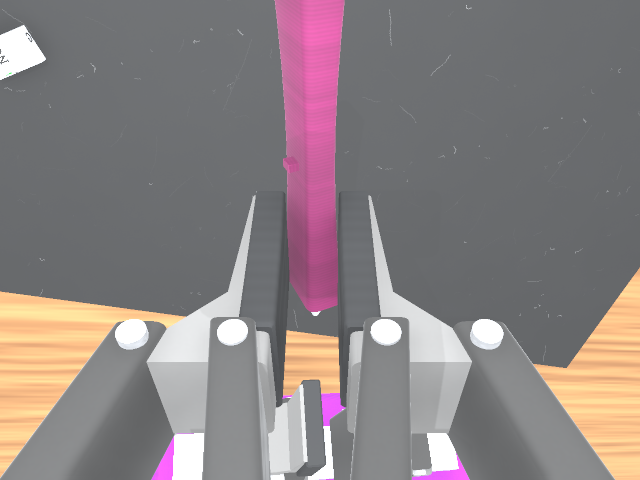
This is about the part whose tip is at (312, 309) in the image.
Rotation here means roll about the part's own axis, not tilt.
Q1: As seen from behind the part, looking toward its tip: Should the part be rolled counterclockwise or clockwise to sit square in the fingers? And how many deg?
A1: 25° clockwise

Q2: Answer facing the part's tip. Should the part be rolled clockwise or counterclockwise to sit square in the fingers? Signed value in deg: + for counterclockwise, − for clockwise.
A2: +25

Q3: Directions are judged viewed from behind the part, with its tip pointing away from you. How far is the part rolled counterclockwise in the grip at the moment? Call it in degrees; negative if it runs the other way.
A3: +25
